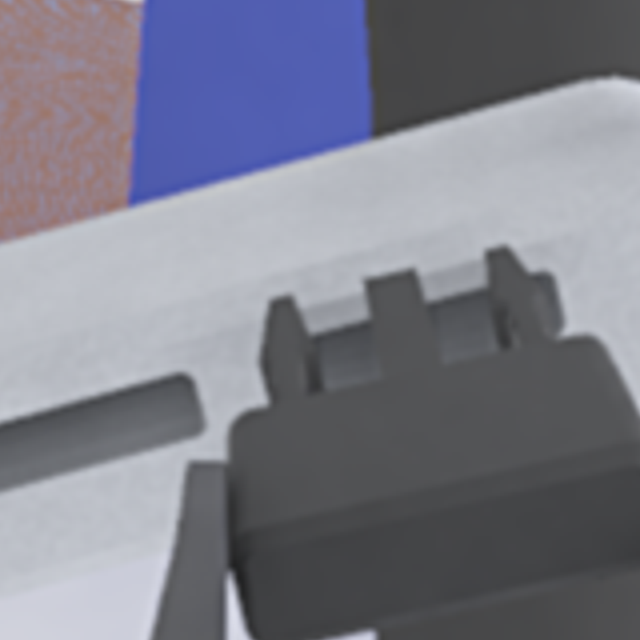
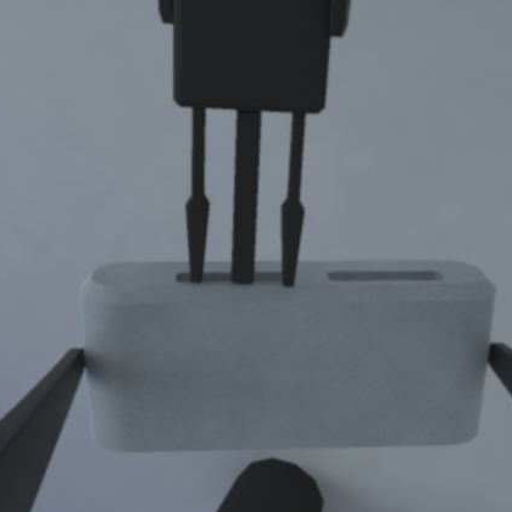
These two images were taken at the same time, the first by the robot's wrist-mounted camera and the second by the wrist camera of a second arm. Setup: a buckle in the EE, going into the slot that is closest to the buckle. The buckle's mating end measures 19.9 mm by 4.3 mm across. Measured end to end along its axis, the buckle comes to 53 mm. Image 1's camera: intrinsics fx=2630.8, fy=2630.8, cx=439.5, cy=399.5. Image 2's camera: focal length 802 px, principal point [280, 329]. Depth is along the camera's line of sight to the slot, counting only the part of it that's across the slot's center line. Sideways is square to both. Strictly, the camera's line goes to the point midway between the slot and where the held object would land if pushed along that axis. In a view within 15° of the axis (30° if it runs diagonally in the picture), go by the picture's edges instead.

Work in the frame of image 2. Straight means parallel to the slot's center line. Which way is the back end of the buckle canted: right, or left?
It's canted right.

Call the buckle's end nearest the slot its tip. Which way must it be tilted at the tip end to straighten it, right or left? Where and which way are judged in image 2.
right

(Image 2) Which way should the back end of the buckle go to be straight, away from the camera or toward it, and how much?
Away from the camera, 3 degrees.

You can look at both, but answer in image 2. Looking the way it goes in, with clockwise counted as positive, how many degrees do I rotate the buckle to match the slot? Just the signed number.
-2

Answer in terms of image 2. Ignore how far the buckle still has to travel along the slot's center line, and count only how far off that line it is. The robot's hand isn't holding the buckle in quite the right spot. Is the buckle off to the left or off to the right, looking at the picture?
It's off to the right.

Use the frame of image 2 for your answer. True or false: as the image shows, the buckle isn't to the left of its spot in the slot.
True

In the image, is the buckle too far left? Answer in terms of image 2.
No

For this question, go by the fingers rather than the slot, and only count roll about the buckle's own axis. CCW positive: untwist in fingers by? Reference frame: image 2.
-13°

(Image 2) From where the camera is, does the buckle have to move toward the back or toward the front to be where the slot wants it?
back
